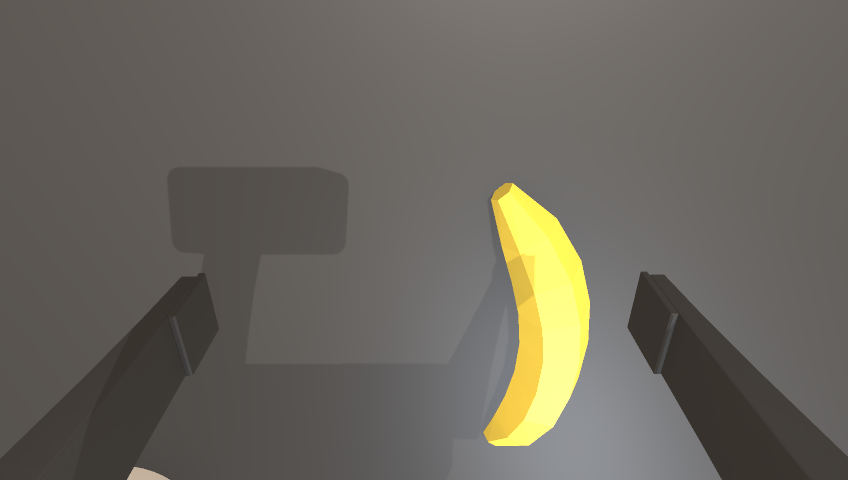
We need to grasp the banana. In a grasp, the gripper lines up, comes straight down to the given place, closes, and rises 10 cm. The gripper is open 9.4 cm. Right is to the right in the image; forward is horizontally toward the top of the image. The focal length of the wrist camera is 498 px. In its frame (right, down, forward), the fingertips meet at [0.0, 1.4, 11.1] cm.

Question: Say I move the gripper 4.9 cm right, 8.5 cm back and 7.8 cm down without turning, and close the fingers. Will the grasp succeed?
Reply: Yes.
